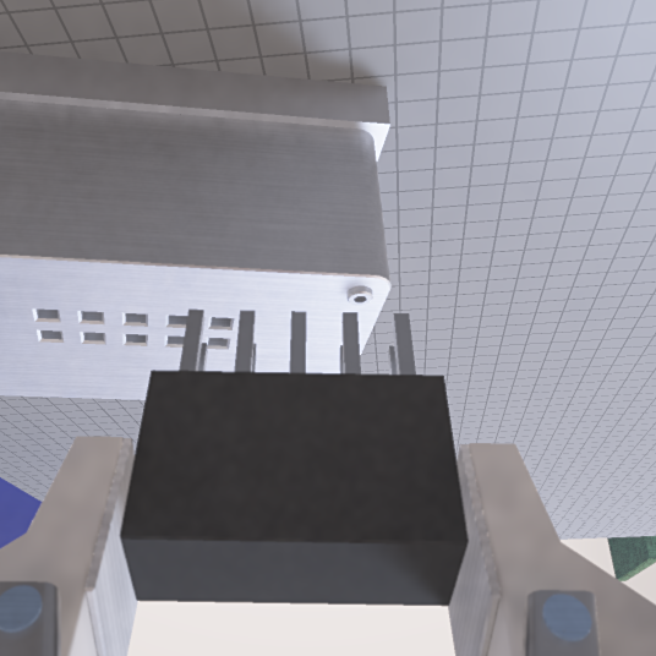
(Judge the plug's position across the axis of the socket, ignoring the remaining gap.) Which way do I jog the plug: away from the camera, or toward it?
away
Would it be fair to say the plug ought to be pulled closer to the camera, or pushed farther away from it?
pushed
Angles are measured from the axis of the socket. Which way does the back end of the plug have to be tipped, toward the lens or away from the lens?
Away from the lens
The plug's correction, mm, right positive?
-28.2 mm
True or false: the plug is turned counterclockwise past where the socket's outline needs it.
True
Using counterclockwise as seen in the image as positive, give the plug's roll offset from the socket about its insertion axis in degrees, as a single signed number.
8
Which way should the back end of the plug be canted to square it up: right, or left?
It should be canted right.
